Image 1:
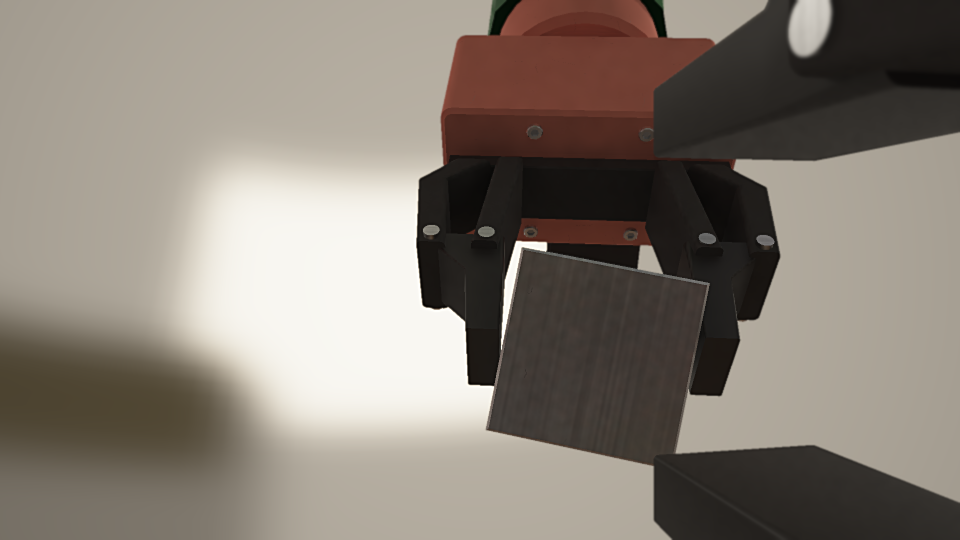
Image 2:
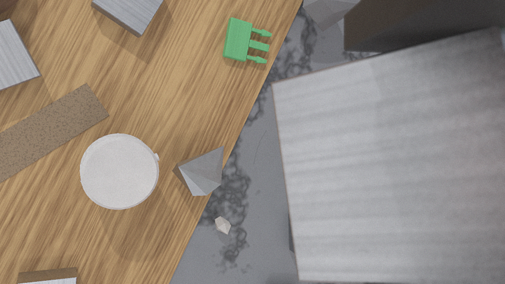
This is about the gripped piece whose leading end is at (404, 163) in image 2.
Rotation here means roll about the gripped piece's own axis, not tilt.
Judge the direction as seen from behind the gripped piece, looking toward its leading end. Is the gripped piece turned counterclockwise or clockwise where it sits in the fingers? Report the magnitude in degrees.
counterclockwise, 9°
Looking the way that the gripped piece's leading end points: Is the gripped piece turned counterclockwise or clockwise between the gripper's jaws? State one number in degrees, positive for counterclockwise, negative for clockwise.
9
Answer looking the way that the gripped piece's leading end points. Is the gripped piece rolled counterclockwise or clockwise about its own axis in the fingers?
counterclockwise
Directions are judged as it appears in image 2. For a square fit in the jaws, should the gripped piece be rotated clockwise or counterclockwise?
clockwise
